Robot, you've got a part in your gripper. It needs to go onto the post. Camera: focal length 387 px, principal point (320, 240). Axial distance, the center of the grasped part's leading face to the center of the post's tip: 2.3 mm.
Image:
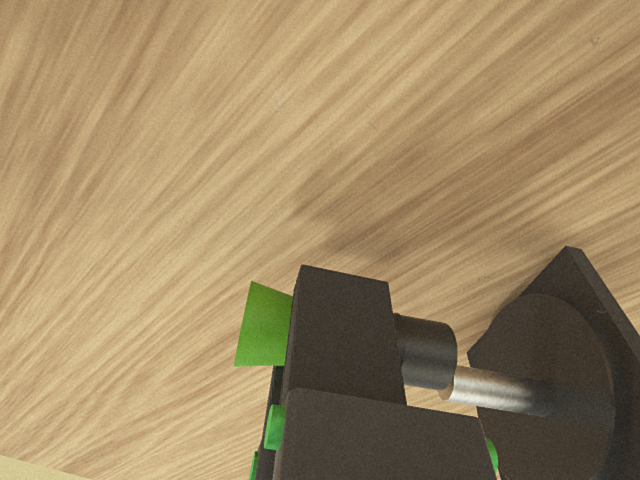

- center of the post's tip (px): (444, 381)
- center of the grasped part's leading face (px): (441, 355)
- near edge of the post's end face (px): (454, 383)
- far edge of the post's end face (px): (436, 379)
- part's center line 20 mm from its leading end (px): (362, 342)
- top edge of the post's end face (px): (446, 363)
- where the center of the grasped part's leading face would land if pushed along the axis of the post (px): (450, 357)
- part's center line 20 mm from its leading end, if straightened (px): (362, 341)

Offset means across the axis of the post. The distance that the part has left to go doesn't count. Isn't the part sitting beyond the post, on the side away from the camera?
No

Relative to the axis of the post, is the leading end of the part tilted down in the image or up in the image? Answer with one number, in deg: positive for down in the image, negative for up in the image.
-1
